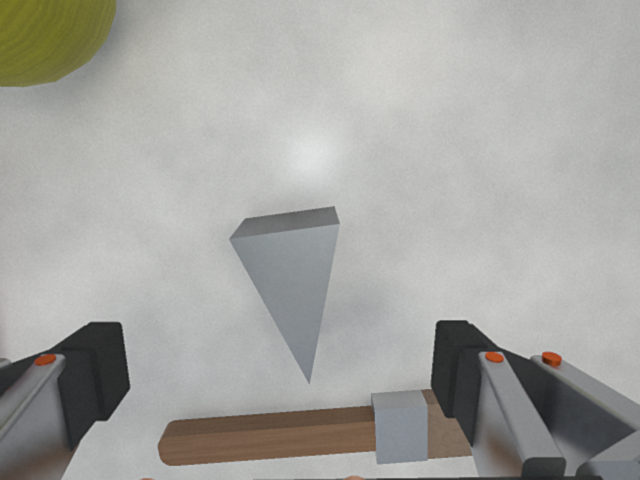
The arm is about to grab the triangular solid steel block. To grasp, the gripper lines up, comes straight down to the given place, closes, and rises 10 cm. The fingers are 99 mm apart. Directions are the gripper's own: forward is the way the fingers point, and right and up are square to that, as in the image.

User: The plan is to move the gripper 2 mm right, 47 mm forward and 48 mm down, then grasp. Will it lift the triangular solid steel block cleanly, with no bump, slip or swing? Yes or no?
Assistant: No

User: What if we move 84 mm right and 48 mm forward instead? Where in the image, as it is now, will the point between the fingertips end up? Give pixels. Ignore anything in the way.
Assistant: (478, 296)

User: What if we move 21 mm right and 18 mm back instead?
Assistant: (352, 390)

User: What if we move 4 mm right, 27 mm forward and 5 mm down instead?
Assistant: (297, 329)

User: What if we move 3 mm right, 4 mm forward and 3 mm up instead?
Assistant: (290, 341)
